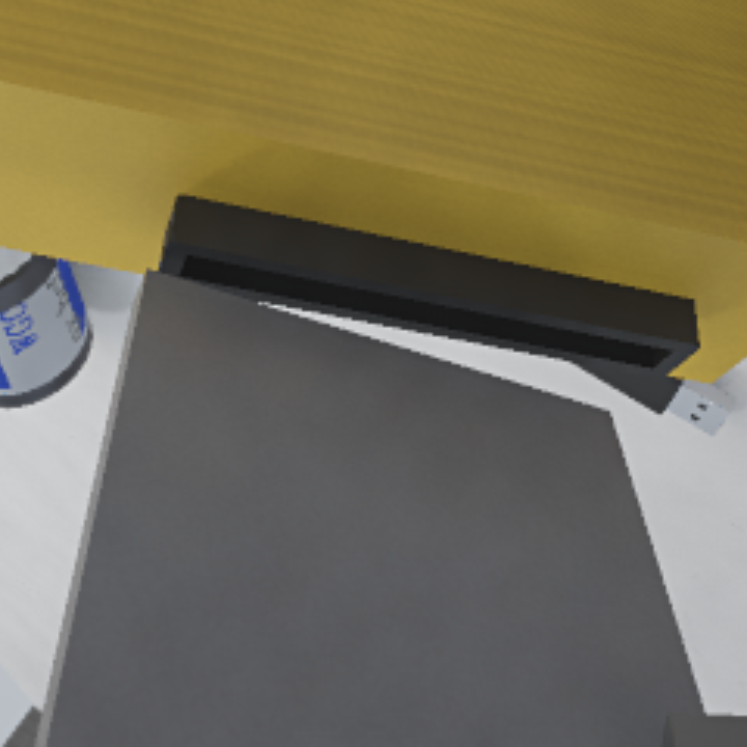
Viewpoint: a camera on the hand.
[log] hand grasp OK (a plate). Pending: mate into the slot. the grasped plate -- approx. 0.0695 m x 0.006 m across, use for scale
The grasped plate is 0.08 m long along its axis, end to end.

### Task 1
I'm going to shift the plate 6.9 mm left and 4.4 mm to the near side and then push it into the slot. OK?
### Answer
No. That move goes the wrong way. Swing the plate's rear end 6° left and 25° to the far side, pivoting on its leading end. Turn it 6° counterclockwise, as seen from its rear end. Shift the plate 6.9 mm right and 4.4 mm to the near side. Then slide it straight in.
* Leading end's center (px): (379, 357)
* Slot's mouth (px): (432, 314)
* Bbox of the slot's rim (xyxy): [178, 254, 674, 368]
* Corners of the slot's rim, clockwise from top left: (186, 254), (674, 350), (653, 368), (178, 276)
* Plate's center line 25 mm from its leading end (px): (390, 500)
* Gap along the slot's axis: 4.7 mm
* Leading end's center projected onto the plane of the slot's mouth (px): (381, 325)
